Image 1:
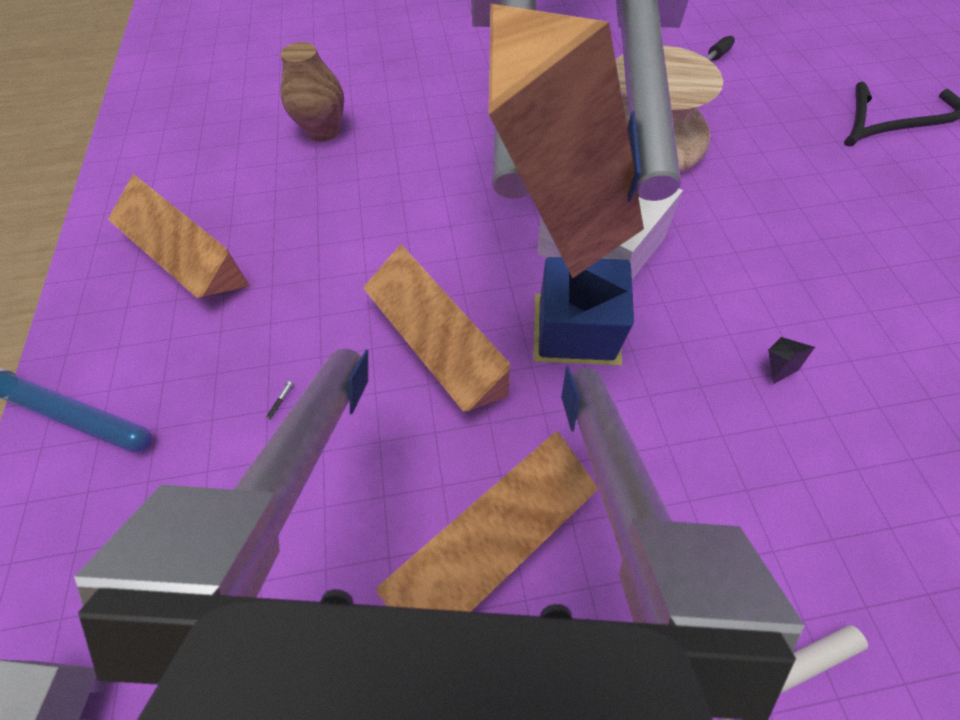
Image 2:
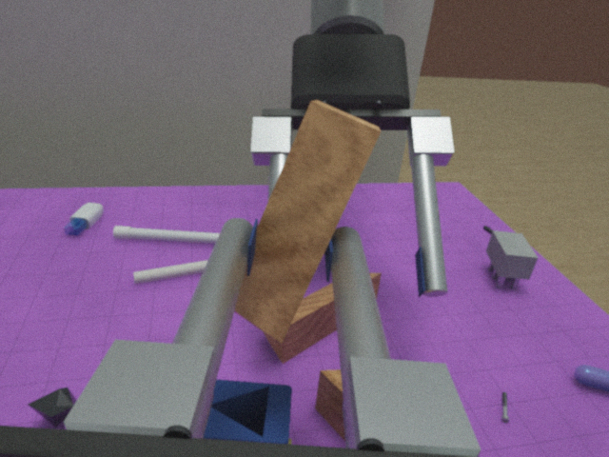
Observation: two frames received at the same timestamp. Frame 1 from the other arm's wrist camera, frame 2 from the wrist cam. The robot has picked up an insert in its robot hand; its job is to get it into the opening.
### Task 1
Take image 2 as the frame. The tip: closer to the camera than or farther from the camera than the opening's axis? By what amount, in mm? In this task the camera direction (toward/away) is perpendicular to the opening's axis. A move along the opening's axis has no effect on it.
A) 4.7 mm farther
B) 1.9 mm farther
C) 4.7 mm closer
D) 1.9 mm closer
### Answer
A
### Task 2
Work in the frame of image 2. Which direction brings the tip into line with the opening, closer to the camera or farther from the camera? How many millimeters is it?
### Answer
4.7 mm closer
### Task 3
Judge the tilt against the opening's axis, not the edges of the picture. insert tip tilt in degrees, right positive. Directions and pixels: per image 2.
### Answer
-19
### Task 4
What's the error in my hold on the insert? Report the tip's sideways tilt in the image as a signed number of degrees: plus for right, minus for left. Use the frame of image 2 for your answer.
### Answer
-19°
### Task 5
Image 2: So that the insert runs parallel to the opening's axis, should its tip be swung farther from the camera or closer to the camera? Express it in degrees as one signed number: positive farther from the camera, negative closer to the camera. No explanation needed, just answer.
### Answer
+7
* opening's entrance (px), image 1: (588, 289)
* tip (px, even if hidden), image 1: (595, 238)
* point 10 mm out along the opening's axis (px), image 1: (591, 278)
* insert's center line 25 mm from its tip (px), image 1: (583, 204)
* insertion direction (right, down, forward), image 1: [0.03, 0.40, 0.92]
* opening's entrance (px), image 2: (246, 408)
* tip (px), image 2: (262, 320)
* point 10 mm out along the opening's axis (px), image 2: (247, 391)
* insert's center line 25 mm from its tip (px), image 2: (284, 270)
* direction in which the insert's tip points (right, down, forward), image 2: [-0.40, 0.89, 0.22]
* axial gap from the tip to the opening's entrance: 45.2 mm
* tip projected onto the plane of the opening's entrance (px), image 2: (257, 401)
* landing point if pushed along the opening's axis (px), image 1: (579, 299)
